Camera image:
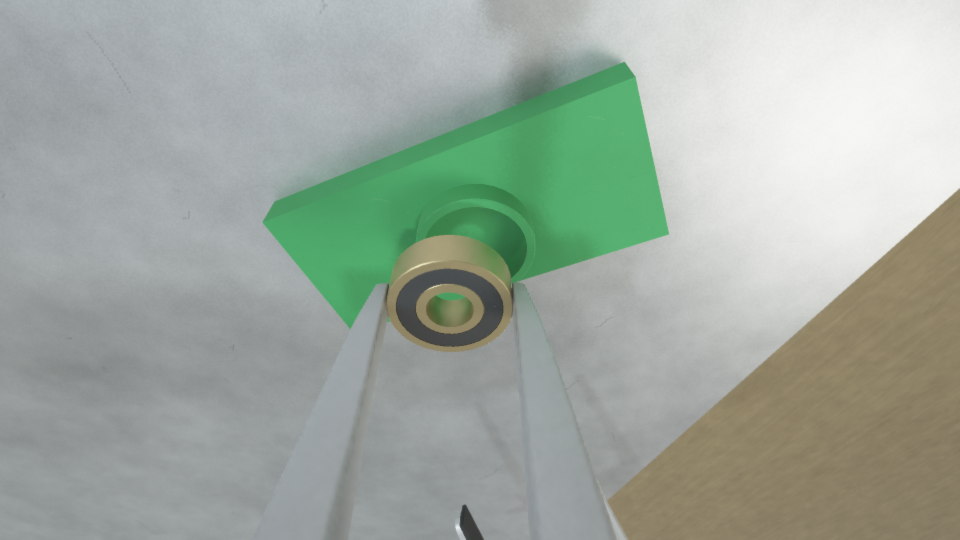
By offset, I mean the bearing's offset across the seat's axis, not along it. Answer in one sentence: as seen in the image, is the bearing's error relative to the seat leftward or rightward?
Its error is leftward.
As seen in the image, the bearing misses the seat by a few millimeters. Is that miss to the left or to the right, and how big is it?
To the left, 8.1 mm
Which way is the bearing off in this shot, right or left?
It's off to the left.
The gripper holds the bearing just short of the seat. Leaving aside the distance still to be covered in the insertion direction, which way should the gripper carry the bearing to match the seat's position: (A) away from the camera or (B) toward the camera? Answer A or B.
A
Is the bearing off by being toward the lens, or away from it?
Toward the lens, 8.1 mm.
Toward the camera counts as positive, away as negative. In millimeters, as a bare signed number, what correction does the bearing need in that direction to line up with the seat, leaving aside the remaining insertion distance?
-8.1
